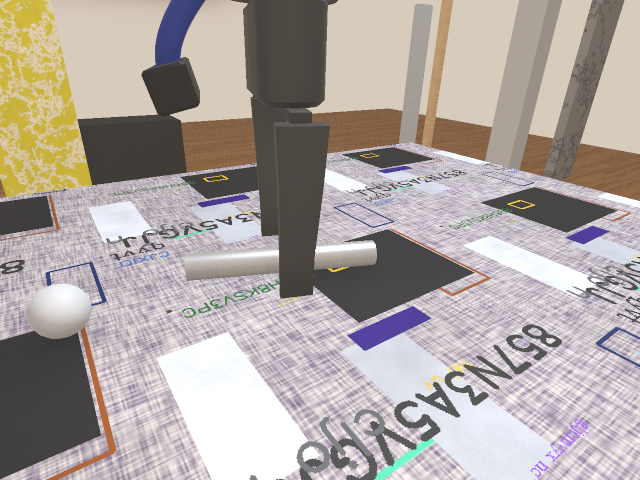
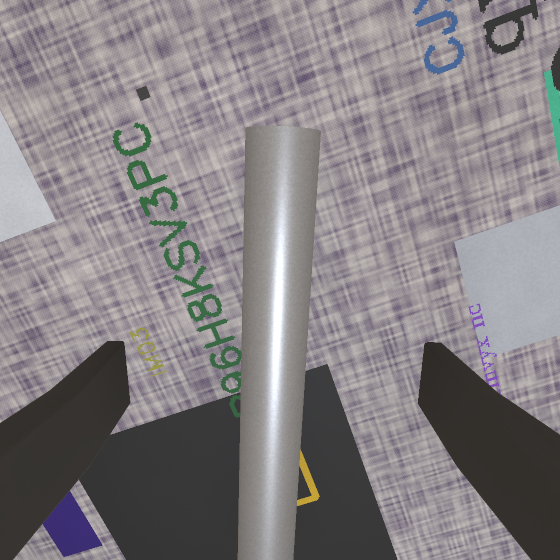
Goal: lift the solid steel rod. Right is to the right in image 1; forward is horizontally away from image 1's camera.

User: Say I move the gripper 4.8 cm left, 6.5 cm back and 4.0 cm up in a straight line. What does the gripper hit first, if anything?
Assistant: Nothing
